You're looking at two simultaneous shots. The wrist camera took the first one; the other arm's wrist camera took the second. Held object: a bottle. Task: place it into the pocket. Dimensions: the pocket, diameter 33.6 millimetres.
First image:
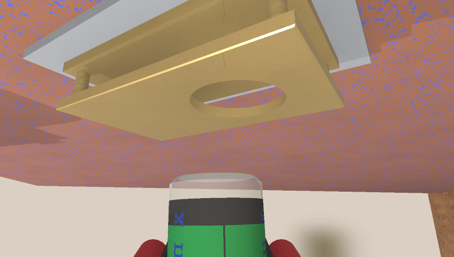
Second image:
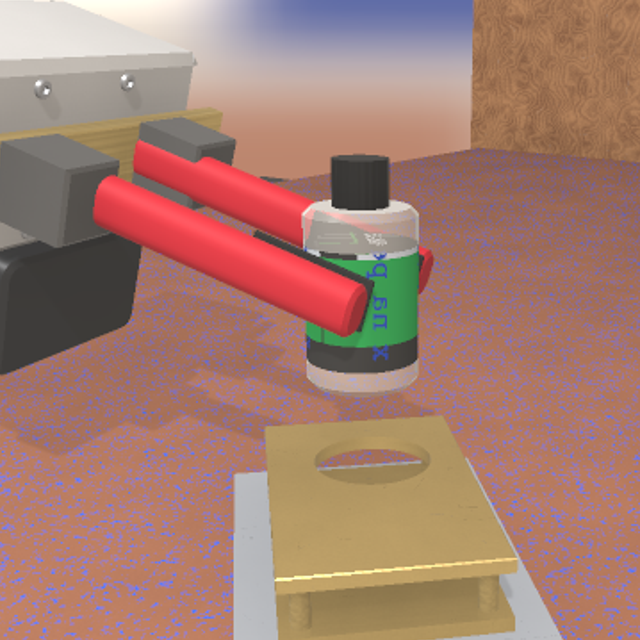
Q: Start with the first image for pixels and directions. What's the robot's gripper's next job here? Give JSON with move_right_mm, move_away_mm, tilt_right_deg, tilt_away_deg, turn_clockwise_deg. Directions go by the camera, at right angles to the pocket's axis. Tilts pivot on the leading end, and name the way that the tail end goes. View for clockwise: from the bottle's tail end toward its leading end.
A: {"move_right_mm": 7.6, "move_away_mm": -0.9, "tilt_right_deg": -1, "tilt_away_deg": 0, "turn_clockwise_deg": 0}
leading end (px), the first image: [215, 178]
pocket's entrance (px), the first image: [237, 101]
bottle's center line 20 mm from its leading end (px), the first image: [216, 243]
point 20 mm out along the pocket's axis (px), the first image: [238, 157]
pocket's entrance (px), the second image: [372, 459]
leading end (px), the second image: [362, 381]
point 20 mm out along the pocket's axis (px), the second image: [371, 394]
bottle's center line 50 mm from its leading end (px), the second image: [360, 195]
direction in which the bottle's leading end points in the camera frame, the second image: [-0.01, 0.94, 0.35]
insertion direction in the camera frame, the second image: [-0.01, 0.93, 0.37]
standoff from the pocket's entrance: 26.5 mm
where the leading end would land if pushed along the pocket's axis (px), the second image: [364, 470]
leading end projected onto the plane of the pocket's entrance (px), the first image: [215, 102]
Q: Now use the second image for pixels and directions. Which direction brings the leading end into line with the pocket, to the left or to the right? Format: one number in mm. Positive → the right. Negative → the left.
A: 2.4
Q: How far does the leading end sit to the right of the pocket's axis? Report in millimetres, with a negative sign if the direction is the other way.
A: -2.4
